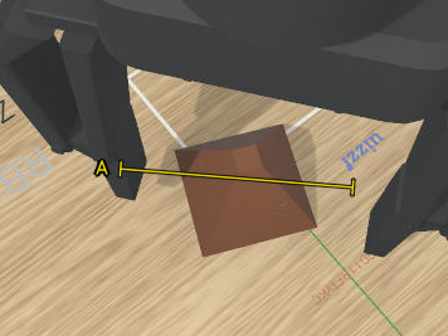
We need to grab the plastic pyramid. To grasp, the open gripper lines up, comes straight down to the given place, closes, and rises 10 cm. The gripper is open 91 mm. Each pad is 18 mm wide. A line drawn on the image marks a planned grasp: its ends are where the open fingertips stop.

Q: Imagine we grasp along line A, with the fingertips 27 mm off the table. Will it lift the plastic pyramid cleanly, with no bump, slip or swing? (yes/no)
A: no
